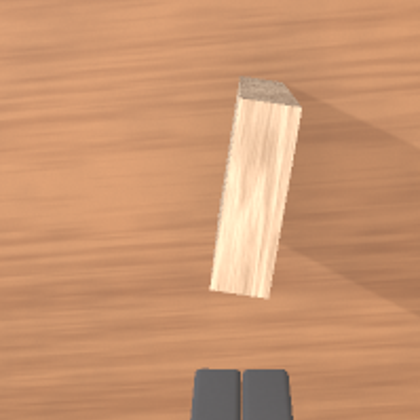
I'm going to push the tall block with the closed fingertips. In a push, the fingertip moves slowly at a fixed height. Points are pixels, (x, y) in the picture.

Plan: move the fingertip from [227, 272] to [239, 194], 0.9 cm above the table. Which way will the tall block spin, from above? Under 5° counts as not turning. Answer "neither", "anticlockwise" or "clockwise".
neither
